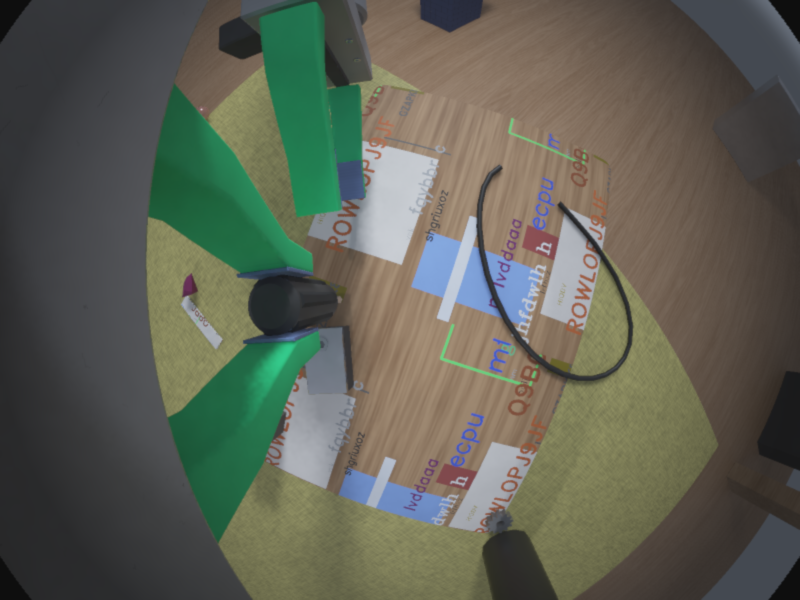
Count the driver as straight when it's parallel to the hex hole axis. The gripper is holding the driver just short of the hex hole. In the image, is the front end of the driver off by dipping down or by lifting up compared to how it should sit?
up
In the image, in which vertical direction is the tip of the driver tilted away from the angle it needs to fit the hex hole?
Up
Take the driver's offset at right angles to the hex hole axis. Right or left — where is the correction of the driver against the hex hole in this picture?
Left
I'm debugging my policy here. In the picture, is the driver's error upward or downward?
Upward
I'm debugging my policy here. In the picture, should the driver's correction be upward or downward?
Downward
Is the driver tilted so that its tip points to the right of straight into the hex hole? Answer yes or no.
yes
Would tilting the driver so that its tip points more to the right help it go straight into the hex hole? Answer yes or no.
no
